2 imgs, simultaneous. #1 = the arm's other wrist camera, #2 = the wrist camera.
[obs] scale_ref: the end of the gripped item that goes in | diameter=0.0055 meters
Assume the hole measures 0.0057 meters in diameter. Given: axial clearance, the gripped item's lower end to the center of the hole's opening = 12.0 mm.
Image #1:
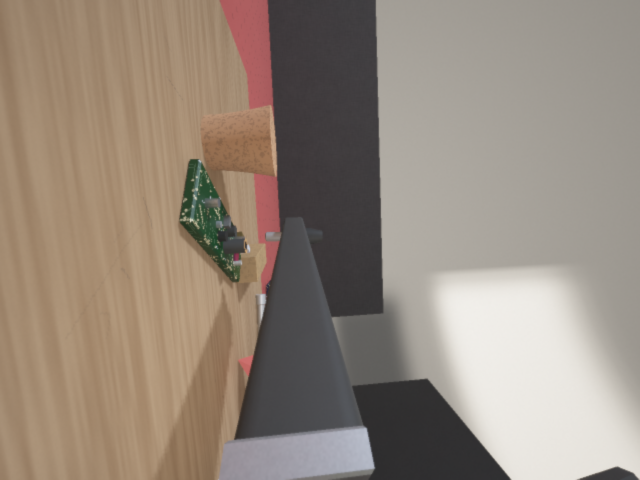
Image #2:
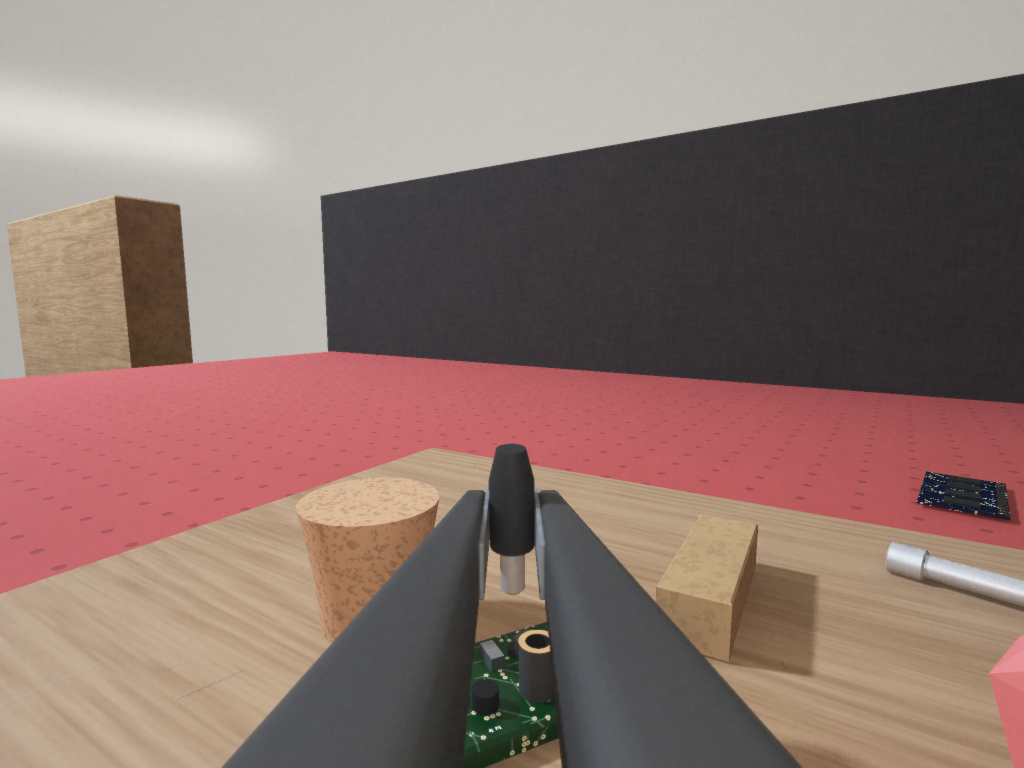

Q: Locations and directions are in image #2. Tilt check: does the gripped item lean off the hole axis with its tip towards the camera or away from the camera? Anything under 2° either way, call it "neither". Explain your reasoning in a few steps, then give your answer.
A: If it were straight, the gripped item would be seen about 61° from end-on
It's seen about 57° from end-on
Its tail end leans 61 - 57 = 4° towards the camera, so its tip points away from the camera
=> away
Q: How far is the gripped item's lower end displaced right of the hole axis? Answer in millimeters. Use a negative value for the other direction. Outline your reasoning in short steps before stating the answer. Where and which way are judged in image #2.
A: Tip at [512, 589], hole at [537, 641]
Gap along the axis ≈ 12.0 mm
Pushed straight in, it lands at [512, 639]
Its miss has a component of 24.9 px left
Scale that way ≈ 4.44 px/mm
Offset = 24.9 / 4.44 = 5.6 mm
=> -5.6
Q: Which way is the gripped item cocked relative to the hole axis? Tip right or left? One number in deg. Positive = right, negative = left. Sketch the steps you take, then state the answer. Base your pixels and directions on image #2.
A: Tip at [512, 589]
30 mm back along its center line: [511, 462]
If it were straight, that would be at [512, 459]
The difference has a component of 1.4 px left
At about 4.7 px/mm, that's 1.4 / 4.7 = 0.3 mm
Its tail end leans asin(0.3 / 30) = 1° that way, so its tip points right
=> 1
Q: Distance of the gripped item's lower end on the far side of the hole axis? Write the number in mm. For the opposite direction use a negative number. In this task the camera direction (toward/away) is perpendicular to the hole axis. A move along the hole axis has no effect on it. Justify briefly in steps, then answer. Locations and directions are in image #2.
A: Image #2: tip at [512, 589], hole at [537, 641]
Image #1: tip at [265, 236], hole at [245, 245]
Let g be the gap along the axis, d the offset away from image #2's camera, and s the offset to the right in image #2
s ≈ -5.6 mm
In image #2 it looks 10.2 mm out along the axis: 0.84 g + 0.55 d + 0.01 s = 10.2
In image #1 it looks -4.7 mm across the axis (down is positive): -0.62 d + 0.79 s = -4.7
Solving: g = 11.9 mm, d = 0.4 mm
=> 0.4
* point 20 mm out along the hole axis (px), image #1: [280, 244]
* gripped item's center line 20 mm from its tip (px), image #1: [299, 236]
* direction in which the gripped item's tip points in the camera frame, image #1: [-1.00, 0.01, -0.01]
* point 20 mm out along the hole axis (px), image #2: [538, 557]
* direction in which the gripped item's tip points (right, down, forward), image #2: [0.01, 0.97, 0.22]
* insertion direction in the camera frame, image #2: [0.00, 0.99, 0.14]
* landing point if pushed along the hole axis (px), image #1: [244, 237]
